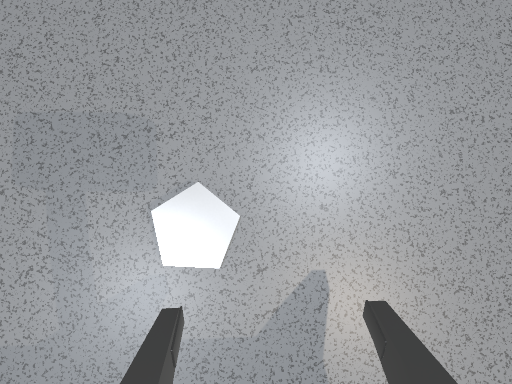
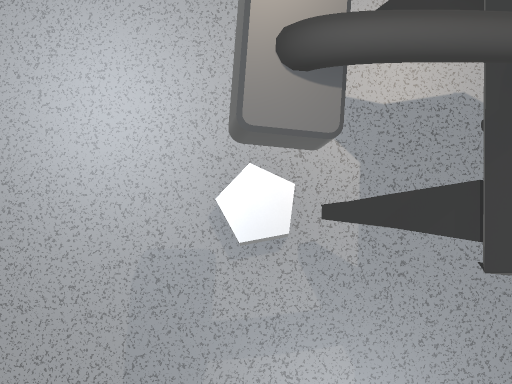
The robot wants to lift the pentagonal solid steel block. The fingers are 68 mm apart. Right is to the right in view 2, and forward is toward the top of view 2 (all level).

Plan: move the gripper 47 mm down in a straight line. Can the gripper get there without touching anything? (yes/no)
no
